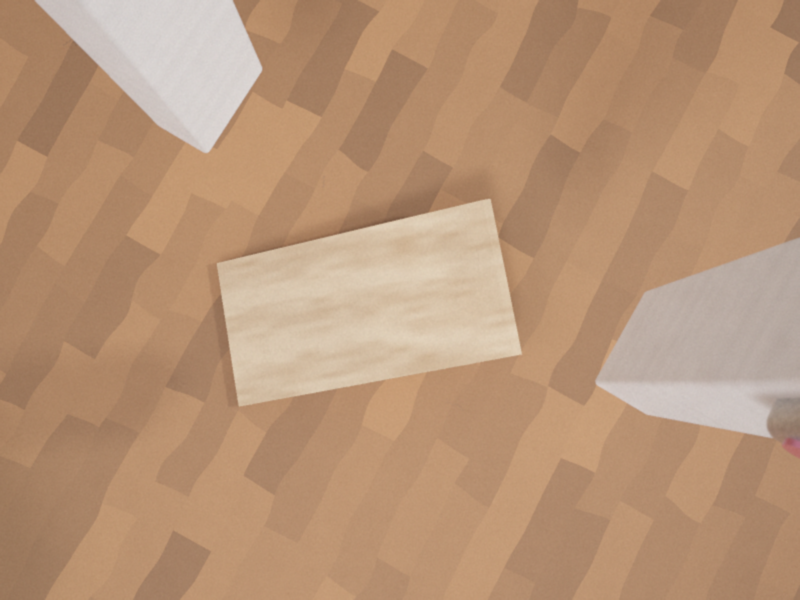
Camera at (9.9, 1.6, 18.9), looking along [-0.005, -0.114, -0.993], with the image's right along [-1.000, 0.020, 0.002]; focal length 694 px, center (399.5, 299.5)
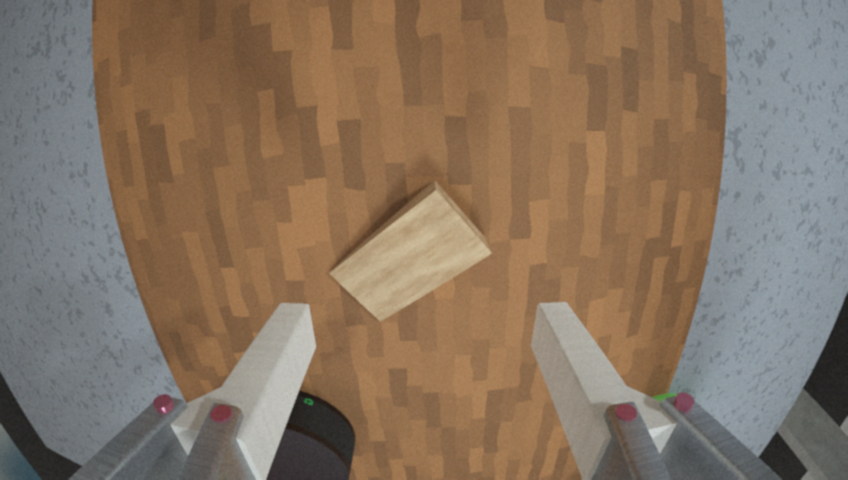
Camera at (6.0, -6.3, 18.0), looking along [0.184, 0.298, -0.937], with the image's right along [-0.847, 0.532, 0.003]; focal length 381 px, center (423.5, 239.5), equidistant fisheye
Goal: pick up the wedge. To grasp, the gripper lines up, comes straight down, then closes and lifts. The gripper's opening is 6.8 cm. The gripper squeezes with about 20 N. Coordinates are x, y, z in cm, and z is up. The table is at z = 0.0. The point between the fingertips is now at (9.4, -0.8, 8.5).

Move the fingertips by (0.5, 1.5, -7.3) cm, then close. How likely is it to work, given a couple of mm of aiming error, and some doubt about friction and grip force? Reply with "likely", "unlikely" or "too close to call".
unlikely

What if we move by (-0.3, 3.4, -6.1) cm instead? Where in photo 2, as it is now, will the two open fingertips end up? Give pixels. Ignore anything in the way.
(395, 304) and (535, 302)

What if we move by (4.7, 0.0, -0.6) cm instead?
(227, 367) and (406, 379)

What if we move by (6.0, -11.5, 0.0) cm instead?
(38, 148) and (156, 120)

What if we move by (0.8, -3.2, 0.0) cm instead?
(228, 257) and (459, 258)
